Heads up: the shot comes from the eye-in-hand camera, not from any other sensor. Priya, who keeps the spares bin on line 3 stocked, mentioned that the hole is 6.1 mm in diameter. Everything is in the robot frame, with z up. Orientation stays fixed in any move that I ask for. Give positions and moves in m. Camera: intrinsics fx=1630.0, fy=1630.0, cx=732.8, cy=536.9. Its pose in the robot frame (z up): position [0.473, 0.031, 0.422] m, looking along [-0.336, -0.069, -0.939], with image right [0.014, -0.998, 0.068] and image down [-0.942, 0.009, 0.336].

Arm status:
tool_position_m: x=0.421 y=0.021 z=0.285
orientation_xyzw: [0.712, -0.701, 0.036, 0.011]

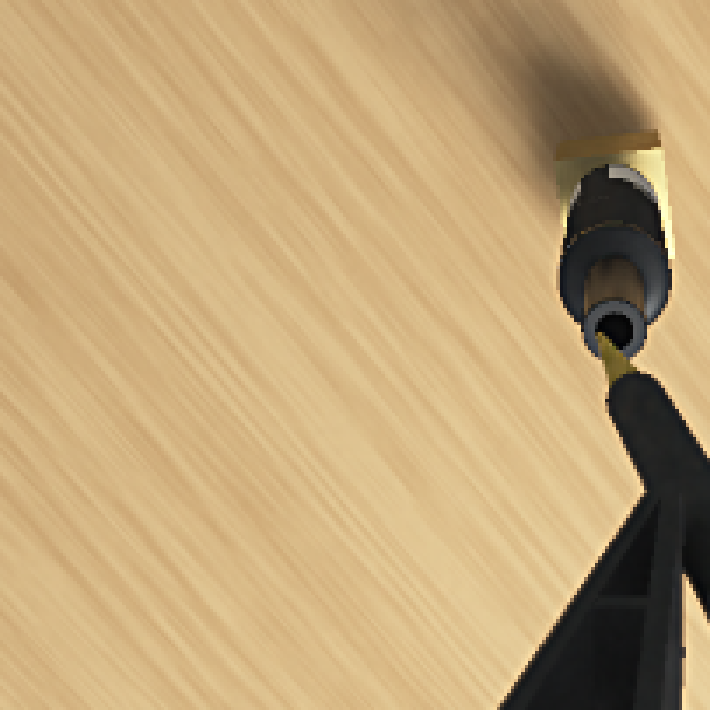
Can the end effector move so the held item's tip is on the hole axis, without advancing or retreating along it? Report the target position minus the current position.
x=-0.004 y=-0.002 z=0.000
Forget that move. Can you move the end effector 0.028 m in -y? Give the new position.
x=0.421 y=-0.007 z=0.285
